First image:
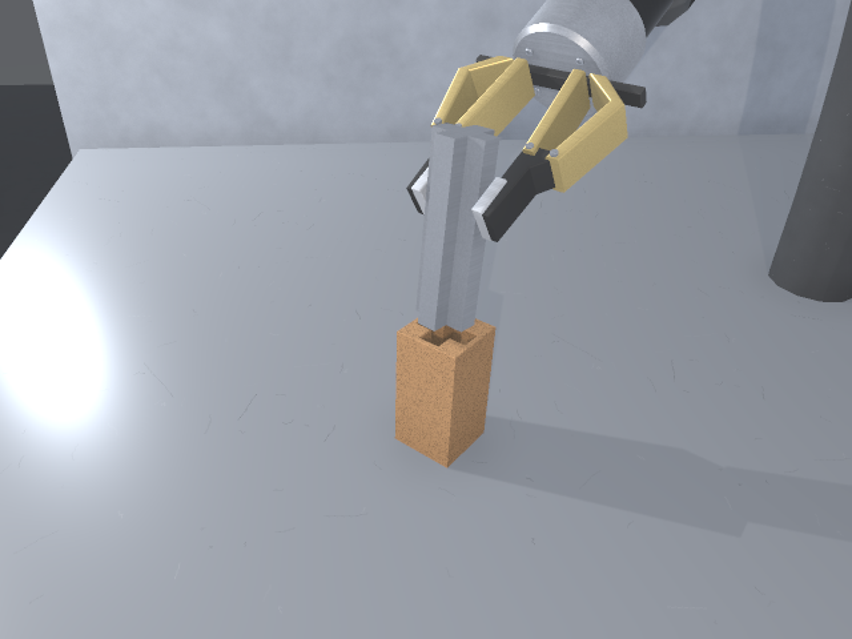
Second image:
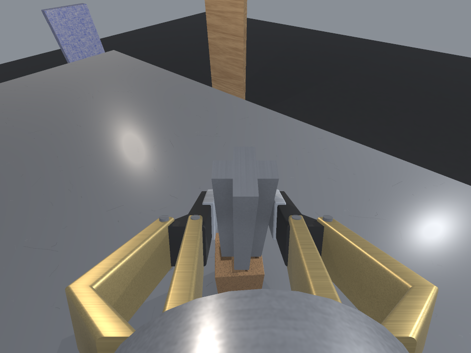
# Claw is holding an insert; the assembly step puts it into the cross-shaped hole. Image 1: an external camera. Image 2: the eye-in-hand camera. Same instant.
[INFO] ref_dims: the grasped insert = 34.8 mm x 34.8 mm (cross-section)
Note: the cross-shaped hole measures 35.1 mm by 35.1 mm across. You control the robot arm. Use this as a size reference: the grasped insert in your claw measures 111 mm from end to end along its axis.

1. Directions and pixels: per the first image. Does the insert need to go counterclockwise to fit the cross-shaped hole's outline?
Yes
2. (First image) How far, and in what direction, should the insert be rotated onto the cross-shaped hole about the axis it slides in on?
3 degrees counterclockwise
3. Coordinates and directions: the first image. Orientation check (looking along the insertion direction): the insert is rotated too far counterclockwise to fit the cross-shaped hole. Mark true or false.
False
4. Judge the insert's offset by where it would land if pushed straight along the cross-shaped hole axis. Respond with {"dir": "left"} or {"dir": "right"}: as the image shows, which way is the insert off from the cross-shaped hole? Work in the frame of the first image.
{"dir": "left"}
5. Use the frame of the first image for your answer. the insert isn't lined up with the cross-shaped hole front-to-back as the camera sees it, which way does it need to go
forward, toward the camera
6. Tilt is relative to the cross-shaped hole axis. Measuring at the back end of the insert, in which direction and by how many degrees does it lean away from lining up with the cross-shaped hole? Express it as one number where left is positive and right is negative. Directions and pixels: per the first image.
-2°
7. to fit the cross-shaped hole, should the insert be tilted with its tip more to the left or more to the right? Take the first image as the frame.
right
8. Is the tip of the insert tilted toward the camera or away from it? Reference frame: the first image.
toward
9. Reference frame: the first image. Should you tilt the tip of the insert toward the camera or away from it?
away
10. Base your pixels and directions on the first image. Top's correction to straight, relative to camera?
4° toward the camera.
